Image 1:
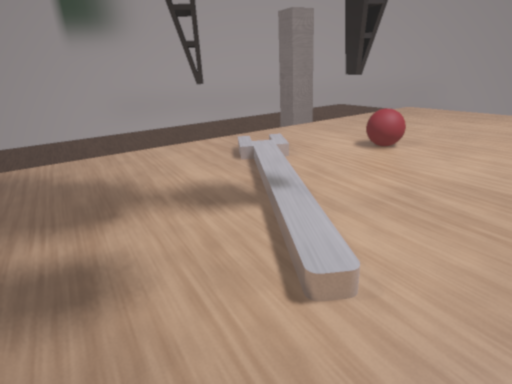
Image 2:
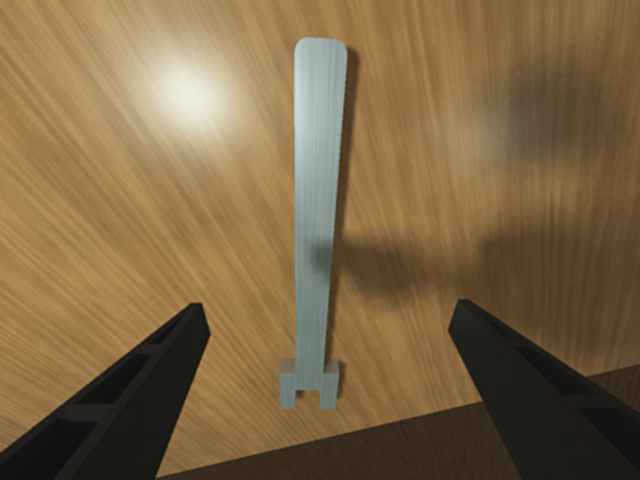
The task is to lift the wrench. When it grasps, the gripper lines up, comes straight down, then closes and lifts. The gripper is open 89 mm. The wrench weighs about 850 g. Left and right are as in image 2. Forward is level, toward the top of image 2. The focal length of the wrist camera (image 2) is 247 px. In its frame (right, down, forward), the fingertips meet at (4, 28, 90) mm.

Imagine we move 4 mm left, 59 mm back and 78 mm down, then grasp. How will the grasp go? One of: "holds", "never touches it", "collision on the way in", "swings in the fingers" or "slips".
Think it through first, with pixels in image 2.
Open fingertips: (258, 300) and (376, 298)
Their height above the table: 8 mm
Way in: clear.
The fingers overlap it by 6 mm from their tips.
Width at the pads: 24 mm
Once gripped, the pads press on it head-on.
Weight: about 850 g
Center of mass: (311, 301), 2 mm horizontally from the middle of where it's gripped
The pads can hold that.
Answer: holds

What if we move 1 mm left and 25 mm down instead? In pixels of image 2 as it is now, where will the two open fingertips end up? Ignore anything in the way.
(225, 278) and (423, 275)

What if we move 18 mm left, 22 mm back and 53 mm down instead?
(219, 280) and (369, 278)

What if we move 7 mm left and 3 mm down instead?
(191, 313) and (430, 310)

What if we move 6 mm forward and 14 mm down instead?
(217, 281) and (438, 278)

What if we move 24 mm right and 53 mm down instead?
(288, 246) and (448, 245)

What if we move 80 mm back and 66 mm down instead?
(263, 333) and (382, 331)

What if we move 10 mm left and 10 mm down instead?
(189, 300) and (414, 297)
